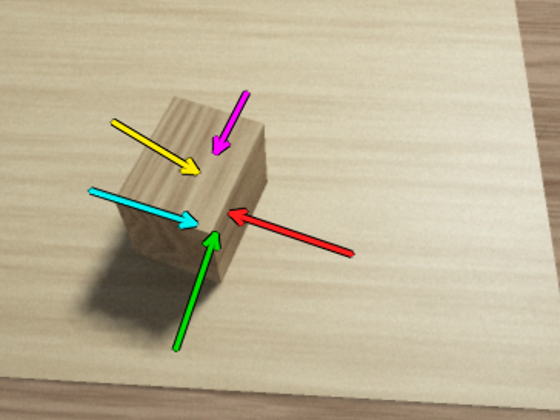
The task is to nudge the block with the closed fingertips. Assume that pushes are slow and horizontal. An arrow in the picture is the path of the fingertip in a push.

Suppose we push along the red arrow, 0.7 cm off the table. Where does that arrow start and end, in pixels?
From [351, 254] to [231, 213]

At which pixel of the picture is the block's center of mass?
[198, 190]

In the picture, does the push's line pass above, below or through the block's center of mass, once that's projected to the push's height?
Through it

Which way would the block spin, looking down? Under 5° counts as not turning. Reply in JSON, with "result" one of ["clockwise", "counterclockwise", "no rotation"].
{"result": "no rotation"}
